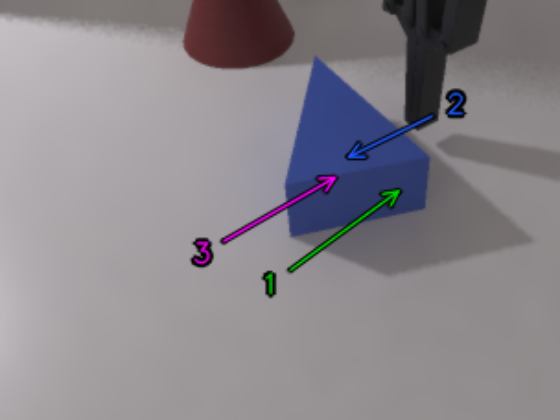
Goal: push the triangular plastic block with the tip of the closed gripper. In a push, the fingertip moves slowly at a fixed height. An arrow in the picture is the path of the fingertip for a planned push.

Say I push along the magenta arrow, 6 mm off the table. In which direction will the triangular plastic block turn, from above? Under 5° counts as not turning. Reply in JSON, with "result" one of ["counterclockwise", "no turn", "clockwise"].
{"result": "counterclockwise"}
